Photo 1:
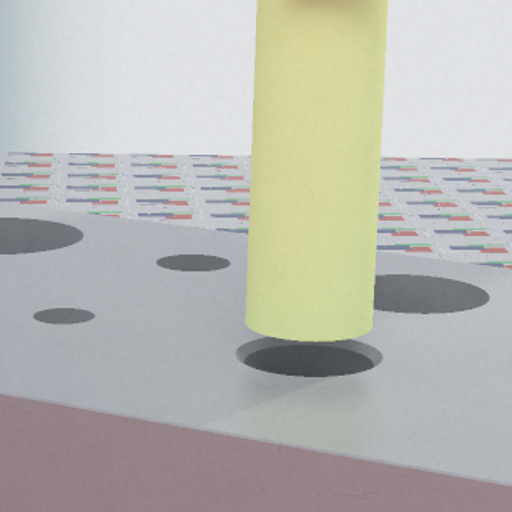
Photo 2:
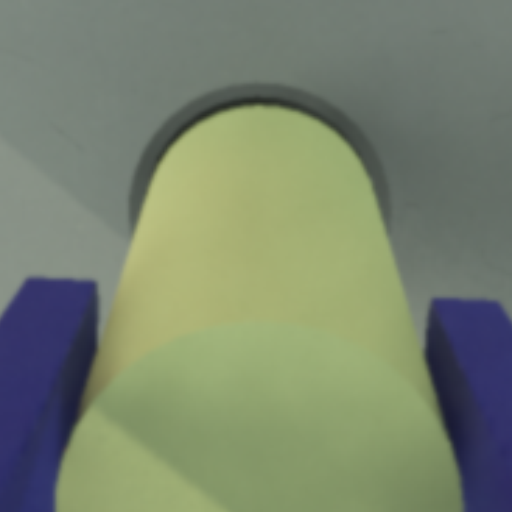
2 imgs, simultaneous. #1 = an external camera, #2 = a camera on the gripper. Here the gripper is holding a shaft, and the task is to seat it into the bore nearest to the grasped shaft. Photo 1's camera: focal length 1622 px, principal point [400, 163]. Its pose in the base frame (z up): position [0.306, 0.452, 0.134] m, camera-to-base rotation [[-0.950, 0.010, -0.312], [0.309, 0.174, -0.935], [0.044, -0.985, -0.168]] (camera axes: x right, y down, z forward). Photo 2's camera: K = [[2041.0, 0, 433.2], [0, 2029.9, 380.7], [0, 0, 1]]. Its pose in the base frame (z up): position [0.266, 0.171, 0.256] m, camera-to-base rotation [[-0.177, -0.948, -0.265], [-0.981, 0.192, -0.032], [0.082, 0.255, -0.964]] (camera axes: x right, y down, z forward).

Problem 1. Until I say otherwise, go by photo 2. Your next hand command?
It's lined up and straight, so slide it straight in.
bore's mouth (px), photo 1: [309, 354]
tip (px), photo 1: [308, 323]
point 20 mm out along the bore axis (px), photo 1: [313, 247]
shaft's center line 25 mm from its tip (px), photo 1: [314, 187]
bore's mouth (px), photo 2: [260, 213]
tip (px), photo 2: [261, 220]
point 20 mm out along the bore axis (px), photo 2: [260, 251]
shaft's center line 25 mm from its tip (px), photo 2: [261, 273]
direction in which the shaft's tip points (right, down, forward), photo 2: [-0.08, -0.26, 0.96]
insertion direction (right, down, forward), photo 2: [-0.08, -0.25, 0.96]
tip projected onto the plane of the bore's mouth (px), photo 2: [261, 210]
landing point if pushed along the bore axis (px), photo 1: [307, 354]
